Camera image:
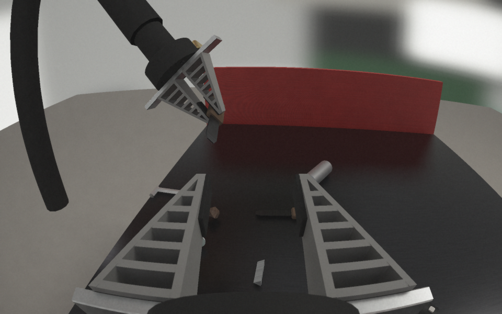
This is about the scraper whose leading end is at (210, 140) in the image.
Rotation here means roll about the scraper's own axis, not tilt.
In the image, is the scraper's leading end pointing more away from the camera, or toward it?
Toward
